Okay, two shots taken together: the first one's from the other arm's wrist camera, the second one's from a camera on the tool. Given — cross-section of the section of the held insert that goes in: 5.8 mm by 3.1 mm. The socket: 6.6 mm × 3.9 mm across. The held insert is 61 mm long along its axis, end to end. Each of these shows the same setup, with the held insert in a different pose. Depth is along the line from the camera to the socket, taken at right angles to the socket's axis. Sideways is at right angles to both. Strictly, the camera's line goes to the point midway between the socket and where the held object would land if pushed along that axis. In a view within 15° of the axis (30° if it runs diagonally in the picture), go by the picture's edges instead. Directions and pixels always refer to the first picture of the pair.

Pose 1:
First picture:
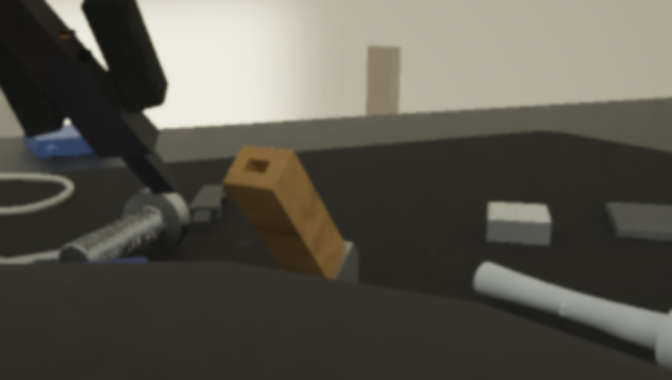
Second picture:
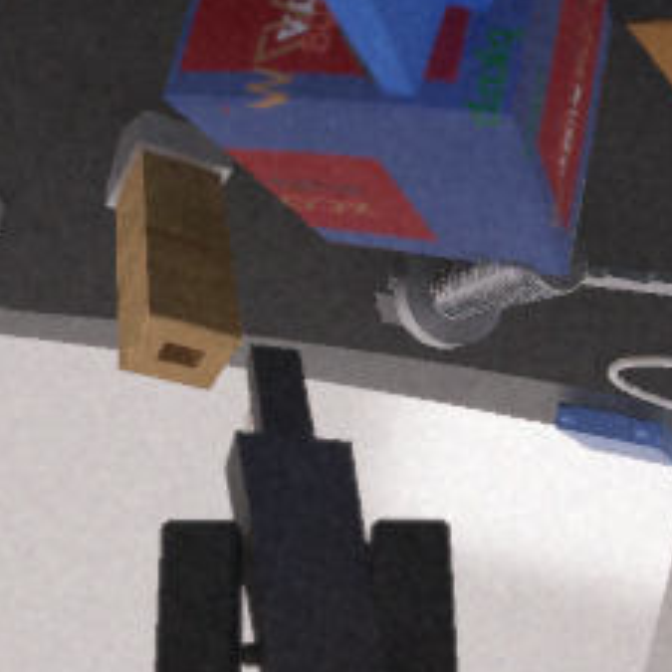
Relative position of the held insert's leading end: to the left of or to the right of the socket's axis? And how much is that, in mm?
19.9 mm left

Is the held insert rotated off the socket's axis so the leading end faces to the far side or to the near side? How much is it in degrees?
4 degrees to the far side

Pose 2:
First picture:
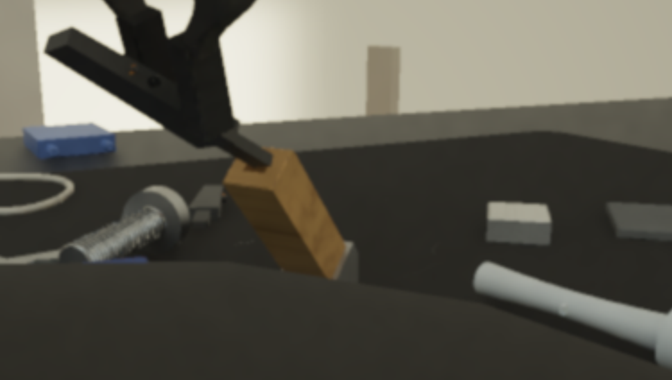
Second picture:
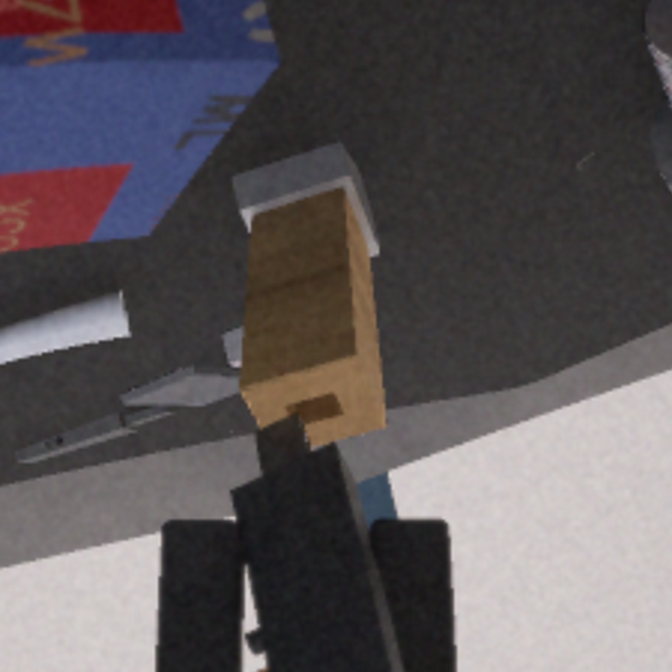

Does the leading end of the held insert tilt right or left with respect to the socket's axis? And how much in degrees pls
21 degrees right

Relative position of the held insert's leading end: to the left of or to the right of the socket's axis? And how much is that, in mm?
2.0 mm right

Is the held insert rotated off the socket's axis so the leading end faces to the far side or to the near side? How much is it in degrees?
1 degree to the far side

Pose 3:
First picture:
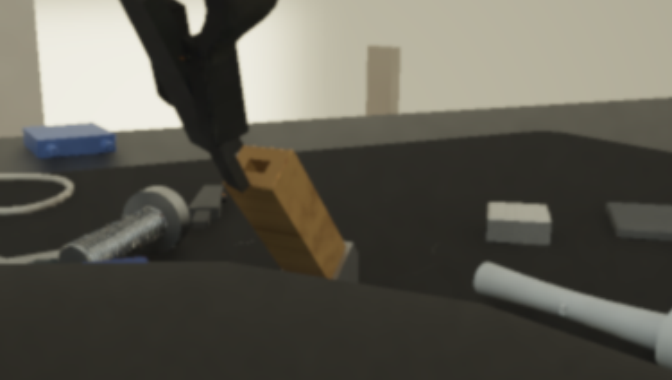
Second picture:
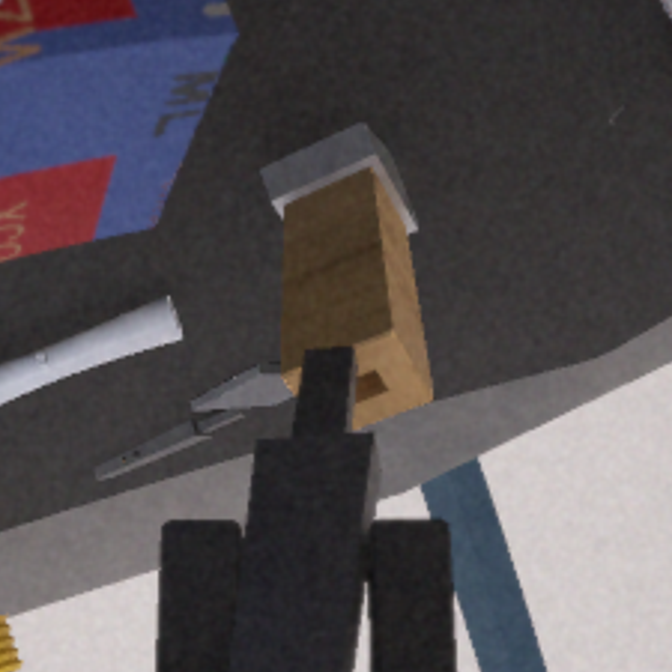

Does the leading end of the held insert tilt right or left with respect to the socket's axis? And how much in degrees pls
4 degrees left

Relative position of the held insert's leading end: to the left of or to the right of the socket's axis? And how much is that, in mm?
6.3 mm left

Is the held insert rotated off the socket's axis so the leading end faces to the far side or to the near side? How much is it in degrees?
5 degrees to the far side

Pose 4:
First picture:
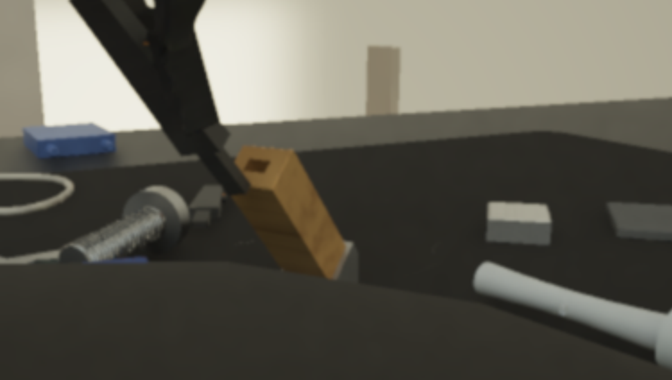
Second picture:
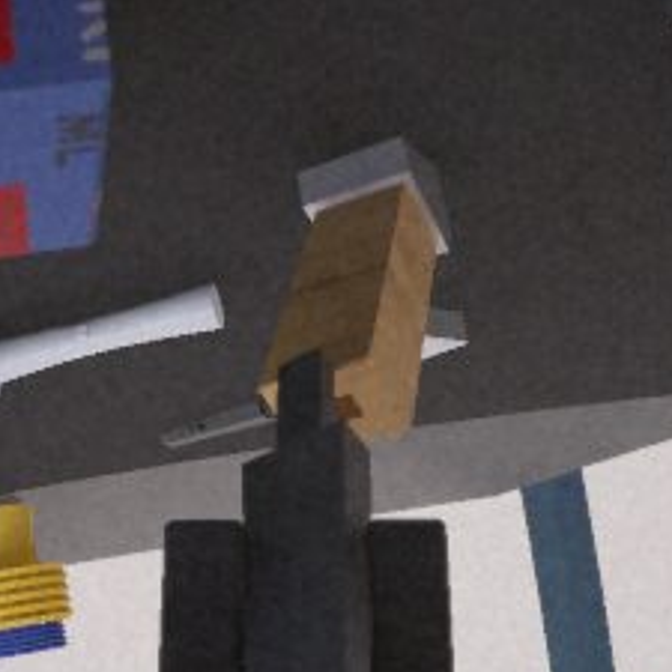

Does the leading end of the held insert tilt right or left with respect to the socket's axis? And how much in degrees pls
3 degrees right

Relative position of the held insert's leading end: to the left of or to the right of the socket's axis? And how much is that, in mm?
6.7 mm left

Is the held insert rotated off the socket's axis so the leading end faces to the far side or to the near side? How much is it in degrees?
10 degrees to the near side

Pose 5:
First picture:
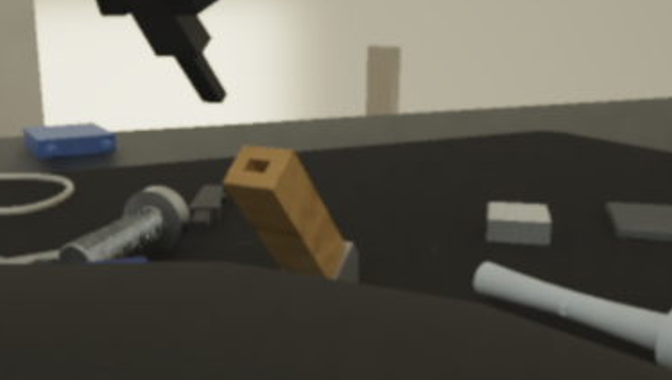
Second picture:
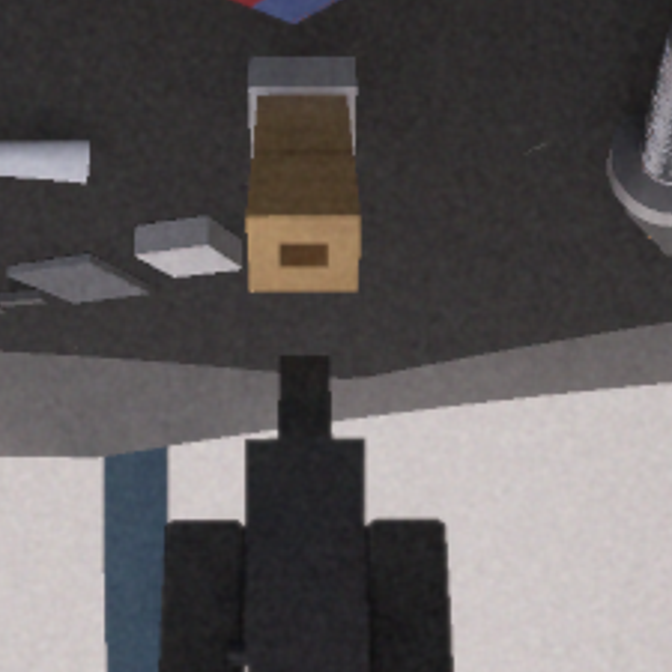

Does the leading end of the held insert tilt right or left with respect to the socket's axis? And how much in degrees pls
0 degrees

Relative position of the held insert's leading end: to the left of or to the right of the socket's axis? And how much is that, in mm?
0.0 mm

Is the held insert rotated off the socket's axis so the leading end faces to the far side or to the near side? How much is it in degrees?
0 degrees

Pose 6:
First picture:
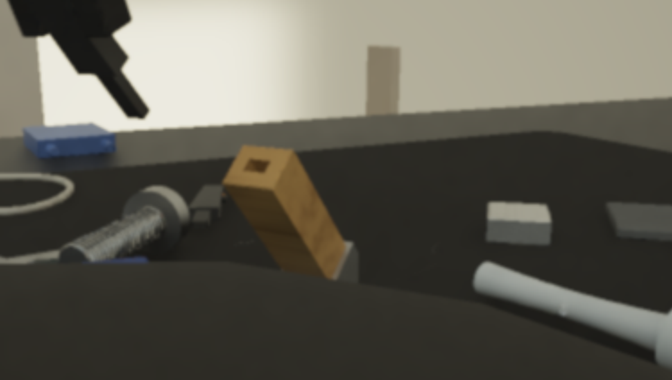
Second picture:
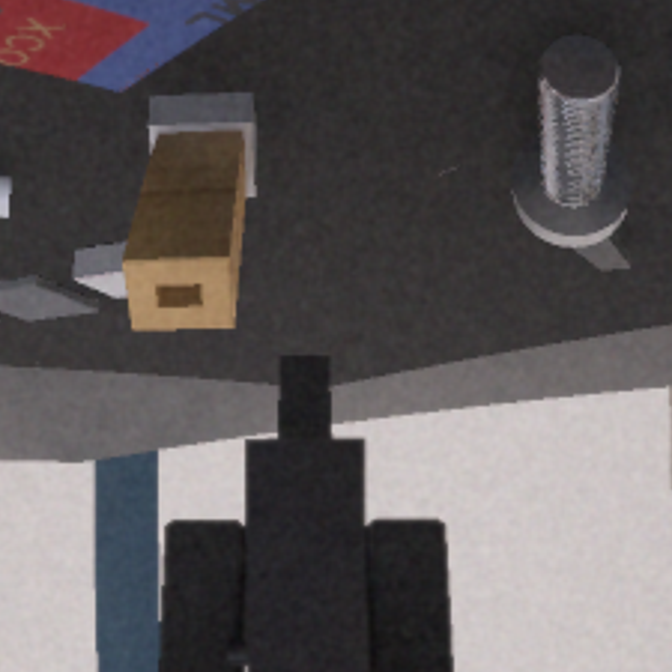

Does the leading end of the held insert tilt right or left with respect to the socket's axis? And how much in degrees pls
0 degrees

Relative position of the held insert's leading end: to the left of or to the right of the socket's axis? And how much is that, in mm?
16.6 mm left

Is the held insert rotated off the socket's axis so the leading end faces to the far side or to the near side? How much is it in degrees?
0 degrees
